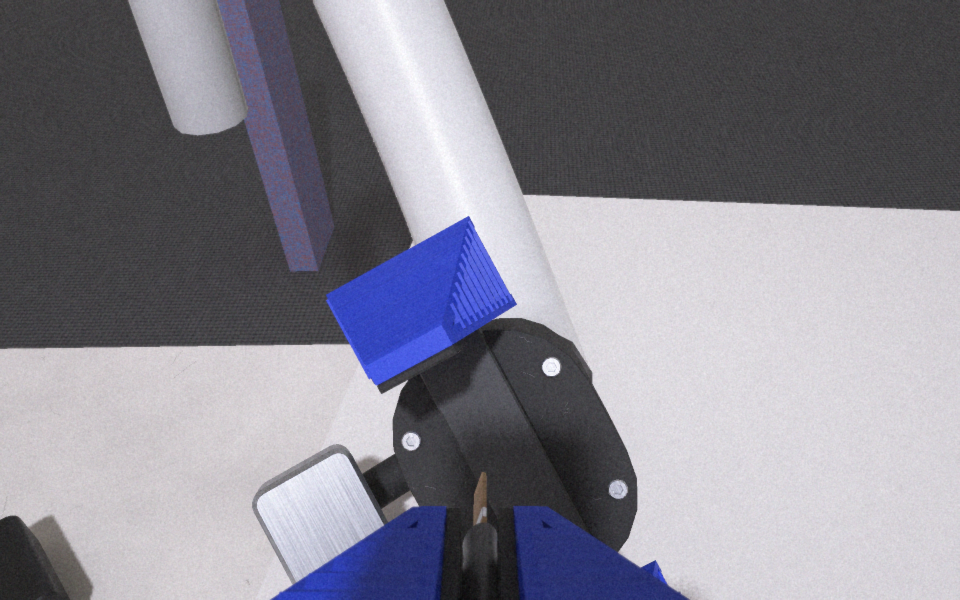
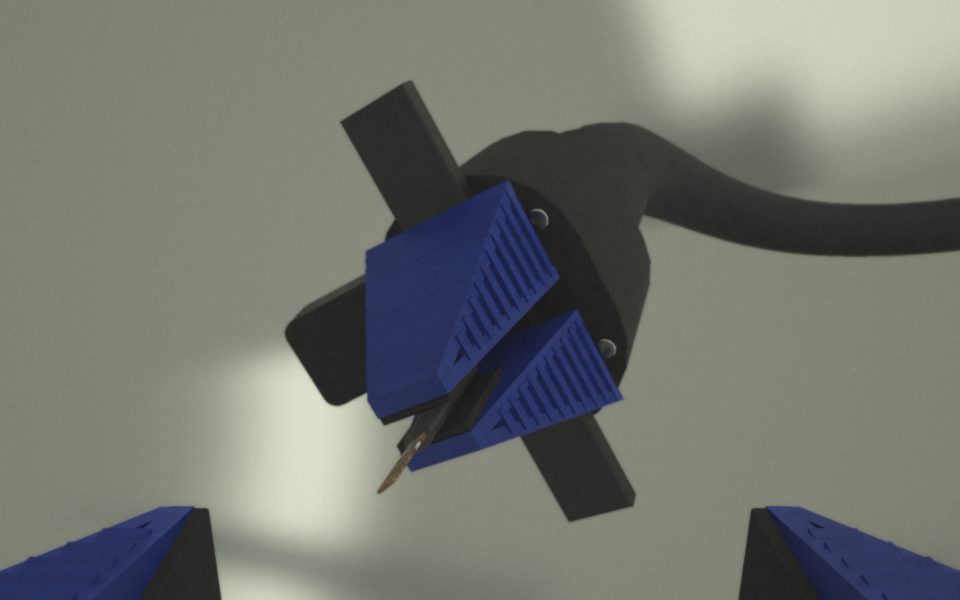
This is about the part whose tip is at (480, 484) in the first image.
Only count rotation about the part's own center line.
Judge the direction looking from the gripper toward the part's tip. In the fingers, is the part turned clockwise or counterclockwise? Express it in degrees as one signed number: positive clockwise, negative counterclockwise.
17

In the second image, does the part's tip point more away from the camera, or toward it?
Toward
